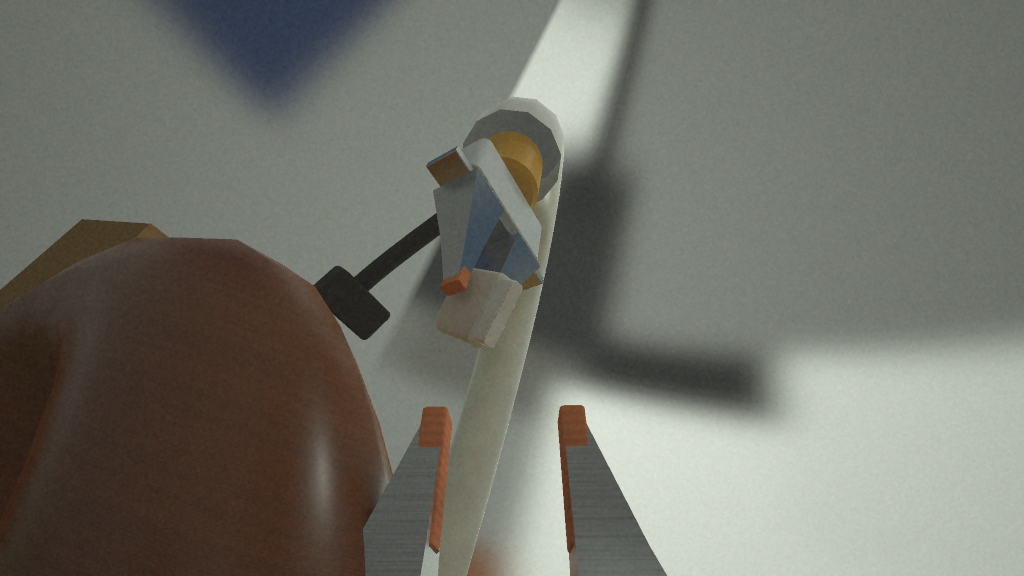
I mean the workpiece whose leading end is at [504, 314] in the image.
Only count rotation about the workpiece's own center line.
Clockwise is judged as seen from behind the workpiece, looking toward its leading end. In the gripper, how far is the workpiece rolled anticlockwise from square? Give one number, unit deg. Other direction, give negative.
-16
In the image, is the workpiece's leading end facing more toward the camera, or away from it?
toward
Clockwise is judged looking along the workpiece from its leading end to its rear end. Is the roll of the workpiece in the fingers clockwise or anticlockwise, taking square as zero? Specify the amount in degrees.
anticlockwise, 16°
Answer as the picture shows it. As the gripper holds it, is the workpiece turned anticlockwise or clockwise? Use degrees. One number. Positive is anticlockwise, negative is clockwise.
16
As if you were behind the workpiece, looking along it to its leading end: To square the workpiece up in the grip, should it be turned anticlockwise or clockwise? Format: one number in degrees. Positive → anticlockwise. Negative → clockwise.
16
